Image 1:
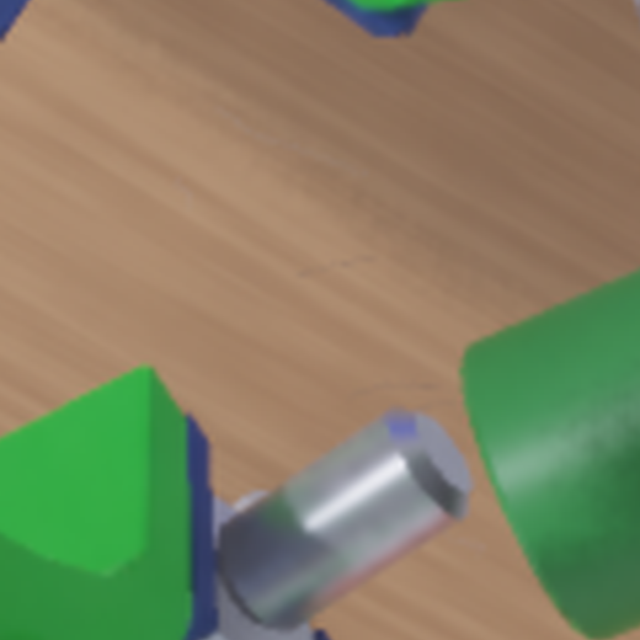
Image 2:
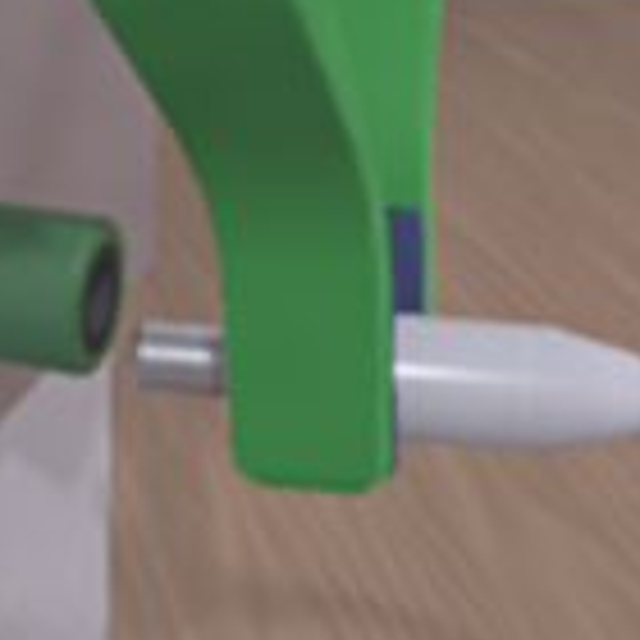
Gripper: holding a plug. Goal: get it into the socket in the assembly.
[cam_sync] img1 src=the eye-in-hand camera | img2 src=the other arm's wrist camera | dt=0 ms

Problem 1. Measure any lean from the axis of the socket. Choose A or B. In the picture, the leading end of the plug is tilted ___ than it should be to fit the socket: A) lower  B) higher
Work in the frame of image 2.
A

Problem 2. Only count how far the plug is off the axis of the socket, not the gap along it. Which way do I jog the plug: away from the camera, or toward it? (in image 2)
toward

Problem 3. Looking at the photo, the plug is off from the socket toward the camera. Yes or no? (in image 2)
No

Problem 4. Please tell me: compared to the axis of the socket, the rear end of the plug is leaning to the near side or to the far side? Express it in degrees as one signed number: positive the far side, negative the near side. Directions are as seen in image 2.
10.6

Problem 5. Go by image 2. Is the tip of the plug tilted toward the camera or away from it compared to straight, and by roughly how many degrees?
Toward the camera, 10.6°

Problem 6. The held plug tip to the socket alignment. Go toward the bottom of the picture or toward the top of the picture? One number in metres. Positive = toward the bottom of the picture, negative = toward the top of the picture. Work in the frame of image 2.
-0.0040

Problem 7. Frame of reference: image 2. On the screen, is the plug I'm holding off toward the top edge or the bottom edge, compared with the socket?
bottom
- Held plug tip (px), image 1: (443, 452)
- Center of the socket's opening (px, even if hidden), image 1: (527, 494)
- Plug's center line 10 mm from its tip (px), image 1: (261, 574)
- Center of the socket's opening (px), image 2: (100, 298)
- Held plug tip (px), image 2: (132, 354)
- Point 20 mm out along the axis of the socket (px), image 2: (350, 337)
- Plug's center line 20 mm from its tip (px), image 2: (388, 376)
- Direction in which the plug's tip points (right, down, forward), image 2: [-0.98, -0.08, 0.18]
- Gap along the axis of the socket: 0.0031 m
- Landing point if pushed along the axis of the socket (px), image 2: (95, 348)
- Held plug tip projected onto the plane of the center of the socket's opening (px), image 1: (510, 423)

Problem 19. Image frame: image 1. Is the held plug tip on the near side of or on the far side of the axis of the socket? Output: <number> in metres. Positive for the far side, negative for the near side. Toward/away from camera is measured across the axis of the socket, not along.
0.0028
